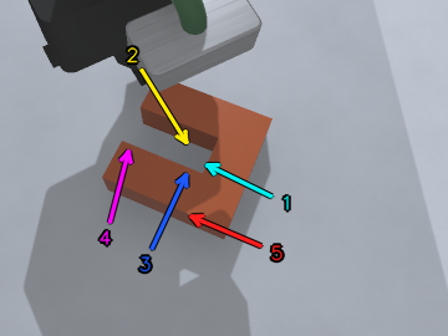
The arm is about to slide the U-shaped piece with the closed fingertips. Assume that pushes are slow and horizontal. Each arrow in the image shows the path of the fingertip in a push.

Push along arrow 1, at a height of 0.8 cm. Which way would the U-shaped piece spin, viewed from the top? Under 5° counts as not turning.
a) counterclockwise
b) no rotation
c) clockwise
b
